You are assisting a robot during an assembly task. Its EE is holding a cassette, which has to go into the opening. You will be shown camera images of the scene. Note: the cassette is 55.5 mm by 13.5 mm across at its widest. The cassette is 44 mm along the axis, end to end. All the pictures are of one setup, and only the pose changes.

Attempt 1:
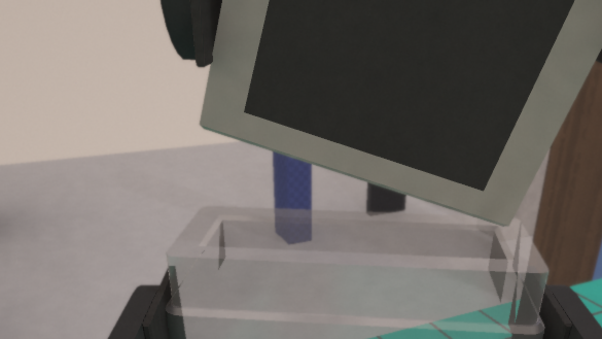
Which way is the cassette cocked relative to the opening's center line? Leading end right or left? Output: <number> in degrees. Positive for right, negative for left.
-17
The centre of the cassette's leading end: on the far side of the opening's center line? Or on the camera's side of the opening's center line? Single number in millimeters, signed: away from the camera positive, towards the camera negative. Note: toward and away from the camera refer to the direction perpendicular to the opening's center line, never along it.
-3.1
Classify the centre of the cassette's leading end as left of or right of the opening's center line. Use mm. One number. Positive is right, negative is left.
0.0
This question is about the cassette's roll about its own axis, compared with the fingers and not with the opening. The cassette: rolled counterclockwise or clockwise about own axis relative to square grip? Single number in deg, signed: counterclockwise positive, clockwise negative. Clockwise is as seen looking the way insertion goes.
0
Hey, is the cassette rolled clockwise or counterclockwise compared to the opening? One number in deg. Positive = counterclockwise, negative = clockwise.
0
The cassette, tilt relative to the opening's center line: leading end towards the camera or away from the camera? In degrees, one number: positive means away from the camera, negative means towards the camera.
2

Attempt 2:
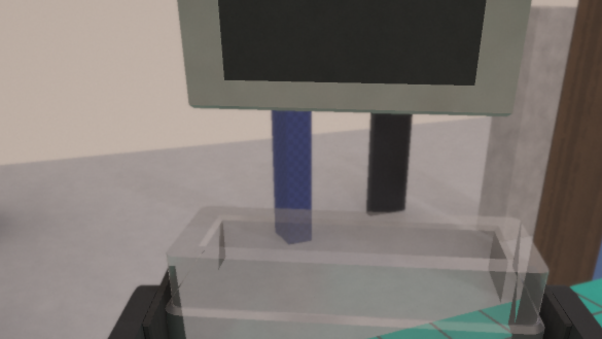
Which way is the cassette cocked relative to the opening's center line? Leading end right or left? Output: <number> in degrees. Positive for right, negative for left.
0
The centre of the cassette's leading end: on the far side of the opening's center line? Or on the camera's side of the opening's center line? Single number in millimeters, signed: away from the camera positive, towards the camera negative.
3.2
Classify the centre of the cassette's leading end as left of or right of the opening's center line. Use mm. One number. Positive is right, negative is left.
-2.0
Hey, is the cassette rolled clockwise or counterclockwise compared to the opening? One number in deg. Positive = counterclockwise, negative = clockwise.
-1
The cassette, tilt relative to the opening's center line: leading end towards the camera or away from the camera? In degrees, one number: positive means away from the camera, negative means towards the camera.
2

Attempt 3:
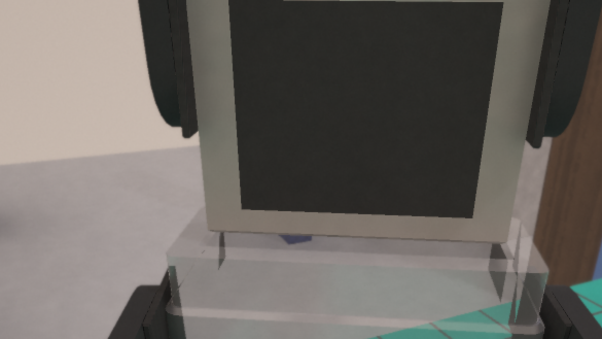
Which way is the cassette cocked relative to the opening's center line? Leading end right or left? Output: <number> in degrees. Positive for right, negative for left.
0
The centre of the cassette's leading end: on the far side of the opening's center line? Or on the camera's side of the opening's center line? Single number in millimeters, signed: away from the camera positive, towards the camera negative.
0.3
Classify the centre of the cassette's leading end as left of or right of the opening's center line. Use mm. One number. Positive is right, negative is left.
0.1
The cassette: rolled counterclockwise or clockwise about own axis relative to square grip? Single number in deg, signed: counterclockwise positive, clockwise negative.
0
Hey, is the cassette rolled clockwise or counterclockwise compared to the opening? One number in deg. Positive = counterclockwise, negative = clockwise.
0
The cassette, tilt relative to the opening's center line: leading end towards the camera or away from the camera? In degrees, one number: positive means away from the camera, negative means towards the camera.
0

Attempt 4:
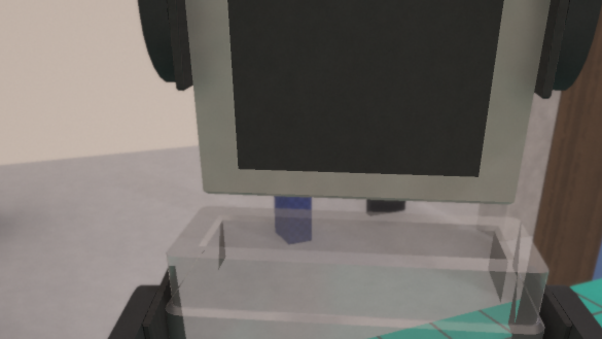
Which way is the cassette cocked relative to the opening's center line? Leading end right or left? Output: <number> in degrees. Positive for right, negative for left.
0
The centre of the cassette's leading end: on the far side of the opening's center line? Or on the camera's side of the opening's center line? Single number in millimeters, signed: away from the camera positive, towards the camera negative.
0.0
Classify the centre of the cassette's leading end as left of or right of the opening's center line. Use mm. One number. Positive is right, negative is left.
0.0
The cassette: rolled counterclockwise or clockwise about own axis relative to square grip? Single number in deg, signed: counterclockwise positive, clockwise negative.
0
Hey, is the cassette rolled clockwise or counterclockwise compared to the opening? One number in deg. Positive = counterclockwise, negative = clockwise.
0
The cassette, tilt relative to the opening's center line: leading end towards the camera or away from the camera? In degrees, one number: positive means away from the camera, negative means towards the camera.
0

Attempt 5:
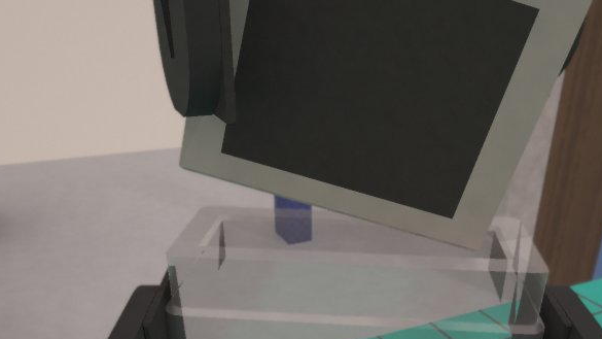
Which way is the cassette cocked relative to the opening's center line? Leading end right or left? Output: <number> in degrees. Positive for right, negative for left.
-15
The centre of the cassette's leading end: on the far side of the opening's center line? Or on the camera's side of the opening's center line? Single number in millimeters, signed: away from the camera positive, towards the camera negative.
-1.6
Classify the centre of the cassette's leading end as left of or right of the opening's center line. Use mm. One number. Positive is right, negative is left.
-4.5
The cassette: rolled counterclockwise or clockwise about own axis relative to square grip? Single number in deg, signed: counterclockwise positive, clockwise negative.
-28
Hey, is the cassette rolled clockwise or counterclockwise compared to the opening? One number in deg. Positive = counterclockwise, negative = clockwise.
1
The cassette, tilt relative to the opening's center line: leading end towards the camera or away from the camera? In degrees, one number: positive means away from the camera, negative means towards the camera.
1

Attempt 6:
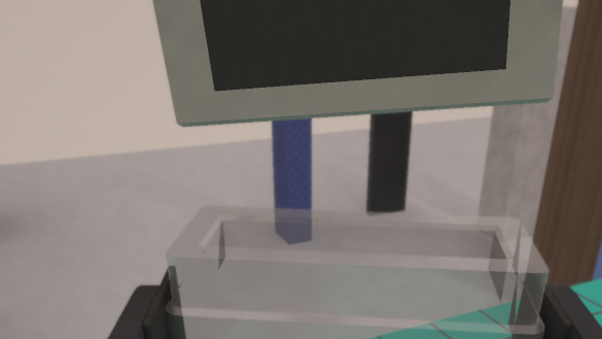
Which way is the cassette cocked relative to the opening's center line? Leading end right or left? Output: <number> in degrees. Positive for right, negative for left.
5
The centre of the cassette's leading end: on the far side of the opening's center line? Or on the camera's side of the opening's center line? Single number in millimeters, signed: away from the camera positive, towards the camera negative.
-10.9
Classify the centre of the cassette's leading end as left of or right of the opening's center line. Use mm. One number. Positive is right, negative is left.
-0.1
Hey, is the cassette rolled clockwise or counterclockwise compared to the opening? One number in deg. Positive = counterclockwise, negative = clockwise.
0
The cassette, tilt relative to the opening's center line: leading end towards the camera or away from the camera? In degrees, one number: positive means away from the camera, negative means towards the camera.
0

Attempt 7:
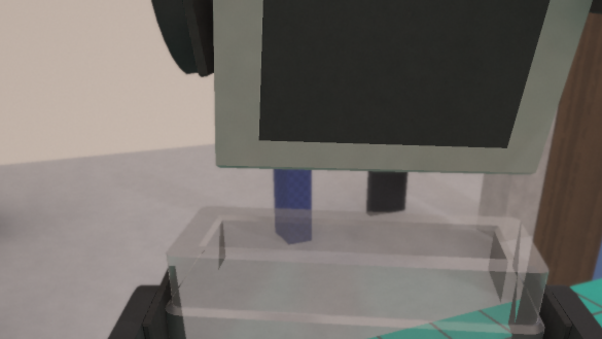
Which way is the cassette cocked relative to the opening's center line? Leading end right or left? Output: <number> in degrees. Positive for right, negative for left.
-5
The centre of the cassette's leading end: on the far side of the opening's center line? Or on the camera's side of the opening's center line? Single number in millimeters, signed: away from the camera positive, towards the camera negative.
-3.6
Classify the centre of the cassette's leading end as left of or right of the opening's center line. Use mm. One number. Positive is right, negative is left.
2.9
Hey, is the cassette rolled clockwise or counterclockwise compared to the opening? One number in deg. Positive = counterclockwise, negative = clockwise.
14
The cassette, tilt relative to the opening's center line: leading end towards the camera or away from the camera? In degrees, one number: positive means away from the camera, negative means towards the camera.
6

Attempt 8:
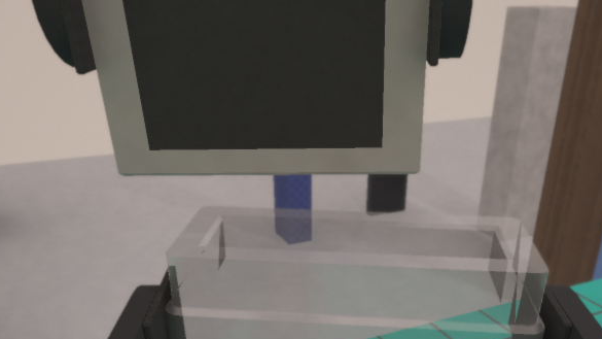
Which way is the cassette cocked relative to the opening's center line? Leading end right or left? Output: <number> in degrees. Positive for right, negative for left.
2
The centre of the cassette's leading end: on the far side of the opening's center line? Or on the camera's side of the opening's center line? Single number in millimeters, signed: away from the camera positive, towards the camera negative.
4.2
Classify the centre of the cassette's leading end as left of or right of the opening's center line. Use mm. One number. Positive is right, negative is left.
-16.3
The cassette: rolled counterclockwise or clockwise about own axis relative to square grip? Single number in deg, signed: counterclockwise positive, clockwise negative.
0
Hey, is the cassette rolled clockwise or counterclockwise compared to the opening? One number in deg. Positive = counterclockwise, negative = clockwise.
1
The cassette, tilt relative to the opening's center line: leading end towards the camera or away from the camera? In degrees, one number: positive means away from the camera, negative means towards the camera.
1
